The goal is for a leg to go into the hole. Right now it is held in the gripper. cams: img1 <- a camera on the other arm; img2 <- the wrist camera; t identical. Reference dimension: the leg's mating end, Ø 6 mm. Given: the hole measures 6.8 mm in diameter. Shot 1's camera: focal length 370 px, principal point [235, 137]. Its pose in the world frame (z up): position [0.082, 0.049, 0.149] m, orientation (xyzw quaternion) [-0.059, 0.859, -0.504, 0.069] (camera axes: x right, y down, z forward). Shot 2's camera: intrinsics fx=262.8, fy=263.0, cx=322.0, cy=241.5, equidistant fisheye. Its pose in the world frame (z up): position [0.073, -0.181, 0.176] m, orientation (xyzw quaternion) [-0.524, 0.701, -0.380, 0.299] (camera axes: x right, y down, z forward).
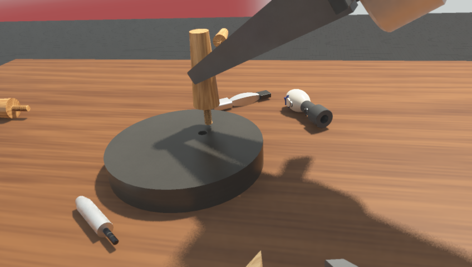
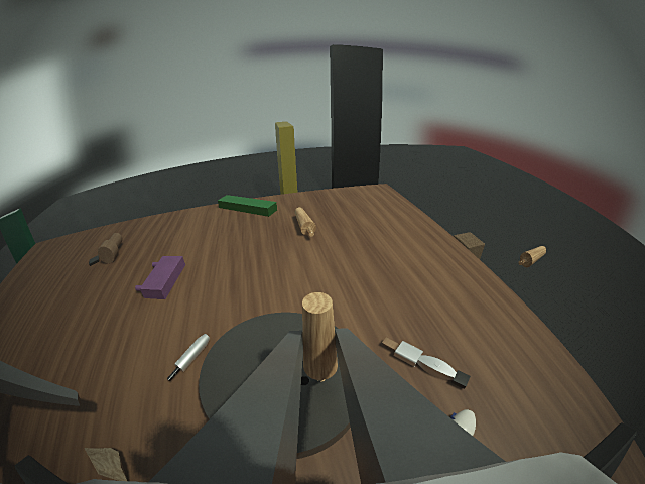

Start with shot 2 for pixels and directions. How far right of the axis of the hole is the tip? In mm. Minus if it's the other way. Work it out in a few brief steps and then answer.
Tip at [321, 378], hole at [304, 380]
Gap along the axis ≈ 2.3 mm
Pushed straight in, it lands at [321, 379]
Its miss has a component of 17.0 px right
Scale that way ≈ 1.54 px/mm
Offset = 17.0 / 1.54 = 11.0 mm
Final answer: 11.0
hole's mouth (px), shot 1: [202, 132]
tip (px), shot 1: [208, 123]
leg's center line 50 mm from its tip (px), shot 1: [202, 61]
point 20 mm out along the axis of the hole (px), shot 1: [199, 108]
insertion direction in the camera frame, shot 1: [0.06, 0.87, 0.48]
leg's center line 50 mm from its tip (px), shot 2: [318, 331]
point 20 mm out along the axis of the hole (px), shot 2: [301, 365]
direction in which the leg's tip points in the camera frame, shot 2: [0.02, 0.85, 0.53]
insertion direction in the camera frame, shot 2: [0.02, 0.85, 0.53]
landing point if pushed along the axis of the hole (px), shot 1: [208, 126]
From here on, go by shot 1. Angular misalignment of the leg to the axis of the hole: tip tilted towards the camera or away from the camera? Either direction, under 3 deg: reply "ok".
ok
